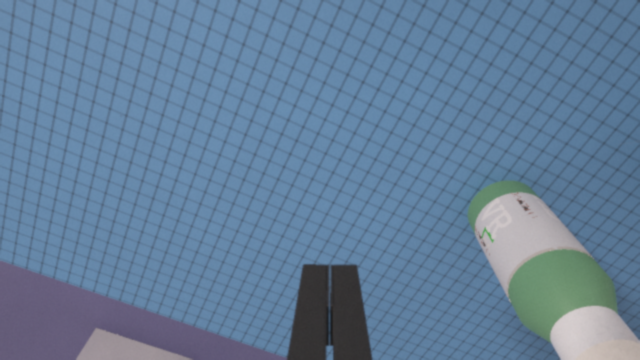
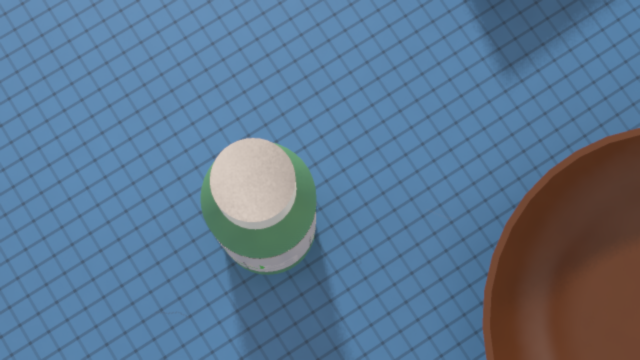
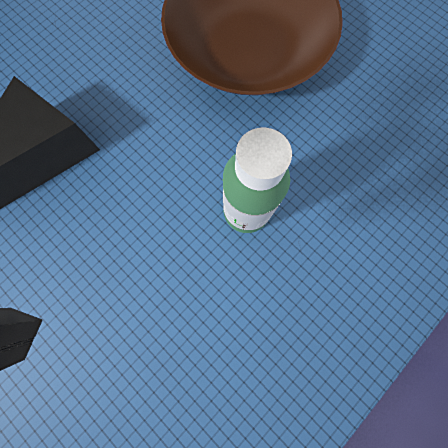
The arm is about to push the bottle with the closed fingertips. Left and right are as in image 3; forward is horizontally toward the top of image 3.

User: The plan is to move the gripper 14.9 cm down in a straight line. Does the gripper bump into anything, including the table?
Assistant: Yes
